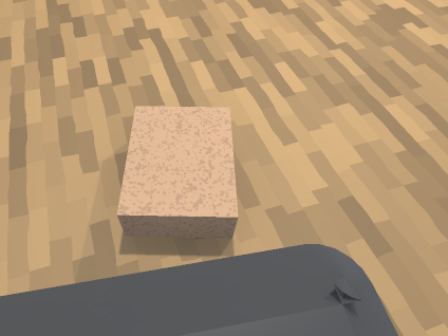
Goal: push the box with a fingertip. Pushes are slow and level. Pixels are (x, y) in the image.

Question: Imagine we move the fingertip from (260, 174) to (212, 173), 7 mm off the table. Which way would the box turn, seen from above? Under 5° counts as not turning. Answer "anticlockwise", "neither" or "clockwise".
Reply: neither
